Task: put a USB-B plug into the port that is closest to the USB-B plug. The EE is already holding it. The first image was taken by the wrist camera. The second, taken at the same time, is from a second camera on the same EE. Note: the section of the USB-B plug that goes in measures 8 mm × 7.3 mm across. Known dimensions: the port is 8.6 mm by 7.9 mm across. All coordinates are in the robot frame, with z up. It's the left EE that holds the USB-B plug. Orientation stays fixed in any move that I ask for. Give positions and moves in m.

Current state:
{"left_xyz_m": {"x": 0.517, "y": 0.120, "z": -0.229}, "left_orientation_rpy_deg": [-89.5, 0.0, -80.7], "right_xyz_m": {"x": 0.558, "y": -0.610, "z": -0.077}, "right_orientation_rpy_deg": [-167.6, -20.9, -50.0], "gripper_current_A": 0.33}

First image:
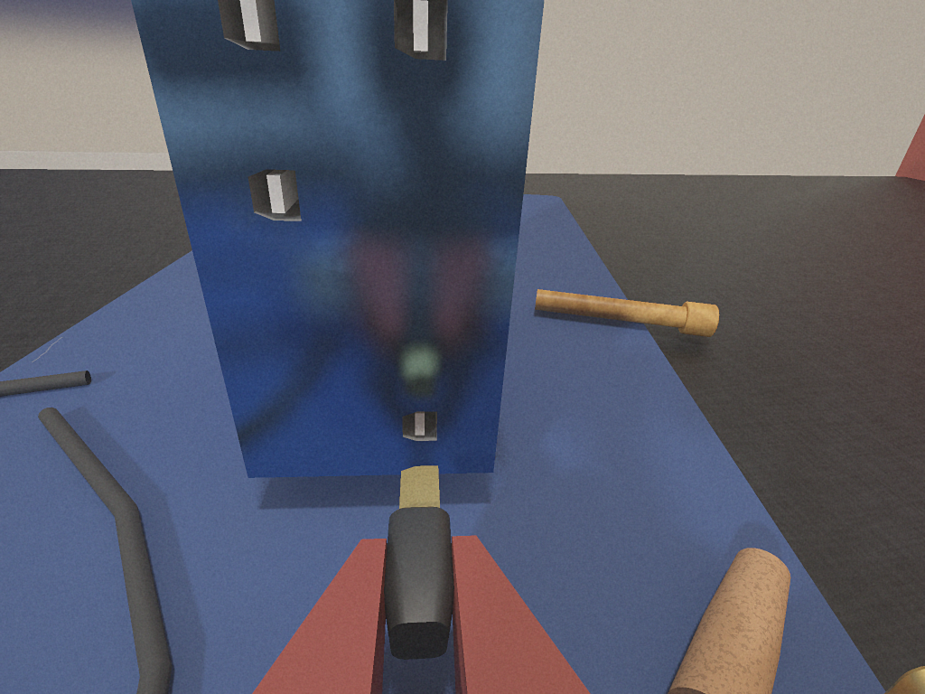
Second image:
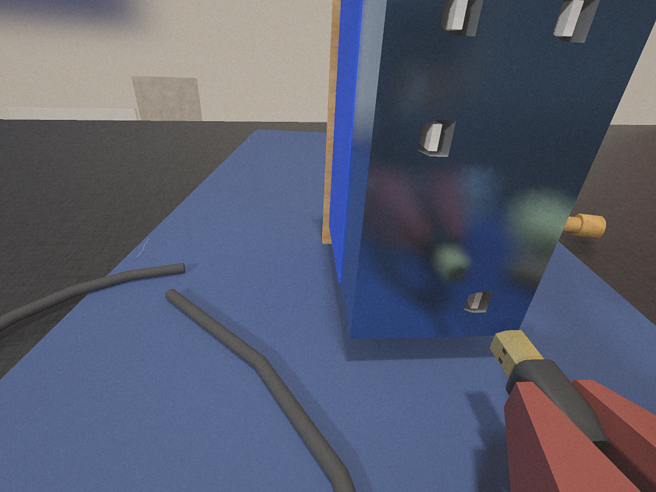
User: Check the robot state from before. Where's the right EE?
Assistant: {"x": 0.558, "y": -0.610, "z": -0.077}
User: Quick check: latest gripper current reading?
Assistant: 0.33 A
